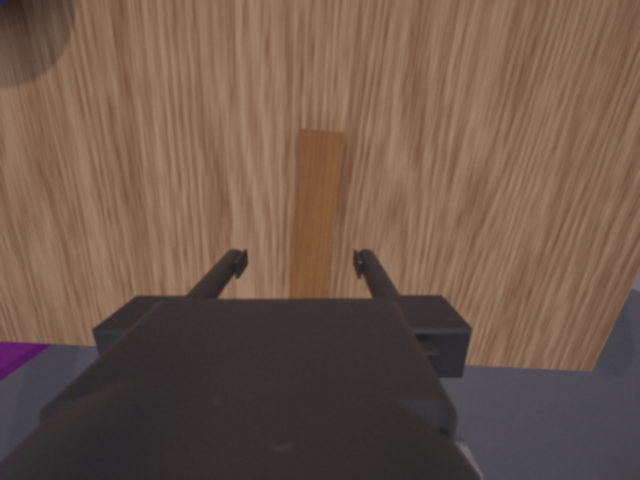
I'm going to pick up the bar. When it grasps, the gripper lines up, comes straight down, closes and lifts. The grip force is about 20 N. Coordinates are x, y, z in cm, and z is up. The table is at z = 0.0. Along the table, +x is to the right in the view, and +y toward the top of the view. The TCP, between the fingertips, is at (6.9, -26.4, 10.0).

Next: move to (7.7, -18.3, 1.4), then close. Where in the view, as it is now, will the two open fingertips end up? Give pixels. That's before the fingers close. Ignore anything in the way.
(274, 132) and (352, 133)

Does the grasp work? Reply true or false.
true

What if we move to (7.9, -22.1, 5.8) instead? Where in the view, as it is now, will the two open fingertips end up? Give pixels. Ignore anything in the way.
(271, 181) and (360, 181)

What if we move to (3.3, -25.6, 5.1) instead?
(217, 224) and (301, 225)

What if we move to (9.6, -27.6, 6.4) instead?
(294, 253) and (379, 253)

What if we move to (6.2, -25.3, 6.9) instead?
(247, 226) and (338, 227)

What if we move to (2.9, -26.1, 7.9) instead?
(198, 241) and (292, 241)

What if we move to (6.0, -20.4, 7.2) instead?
(236, 158) and (336, 158)

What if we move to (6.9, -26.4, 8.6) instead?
(253, 249) and (350, 249)

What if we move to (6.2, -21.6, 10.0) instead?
(229, 178) and (344, 178)
